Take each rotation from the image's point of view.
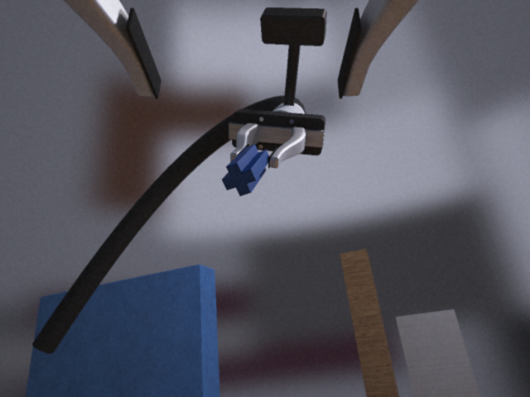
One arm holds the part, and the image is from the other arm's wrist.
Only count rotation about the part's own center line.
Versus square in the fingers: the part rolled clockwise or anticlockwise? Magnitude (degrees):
26° anticlockwise

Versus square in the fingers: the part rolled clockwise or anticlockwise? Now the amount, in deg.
26° anticlockwise
